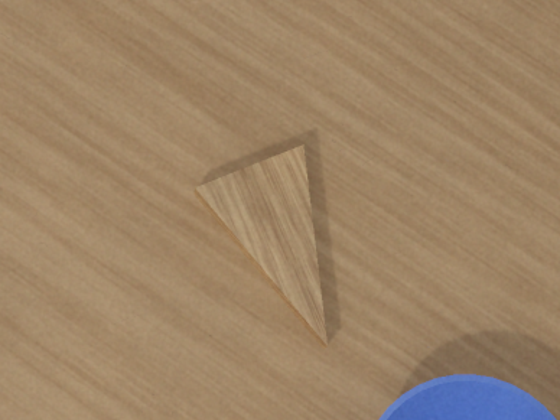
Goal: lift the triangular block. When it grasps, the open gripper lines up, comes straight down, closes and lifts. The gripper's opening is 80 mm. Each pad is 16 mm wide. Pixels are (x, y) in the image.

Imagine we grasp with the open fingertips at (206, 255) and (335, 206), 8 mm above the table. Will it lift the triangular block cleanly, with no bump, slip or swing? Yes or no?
Yes
